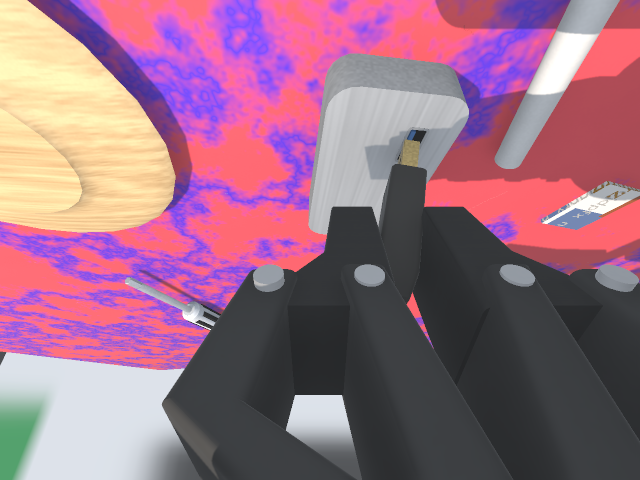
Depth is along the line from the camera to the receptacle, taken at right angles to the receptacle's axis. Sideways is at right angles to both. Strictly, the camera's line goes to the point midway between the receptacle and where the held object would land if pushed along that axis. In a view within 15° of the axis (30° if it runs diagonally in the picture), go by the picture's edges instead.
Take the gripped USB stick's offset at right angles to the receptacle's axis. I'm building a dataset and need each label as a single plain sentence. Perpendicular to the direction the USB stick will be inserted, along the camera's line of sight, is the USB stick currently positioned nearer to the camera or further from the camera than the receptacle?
It is positioned further from the camera.

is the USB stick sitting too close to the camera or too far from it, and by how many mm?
too far from the camera, 1.7 mm

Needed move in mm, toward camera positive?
1.7 mm

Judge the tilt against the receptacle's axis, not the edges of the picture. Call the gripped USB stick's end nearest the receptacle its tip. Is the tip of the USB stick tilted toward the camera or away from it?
away

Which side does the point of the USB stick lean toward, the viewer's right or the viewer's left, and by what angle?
The viewer's right, 12°

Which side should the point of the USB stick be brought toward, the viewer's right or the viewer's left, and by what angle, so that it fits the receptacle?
The viewer's left, 12°

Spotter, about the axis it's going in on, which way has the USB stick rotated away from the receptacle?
Counterclockwise

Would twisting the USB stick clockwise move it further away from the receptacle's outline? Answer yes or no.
No

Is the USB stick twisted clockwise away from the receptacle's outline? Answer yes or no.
No

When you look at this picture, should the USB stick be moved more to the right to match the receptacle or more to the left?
right
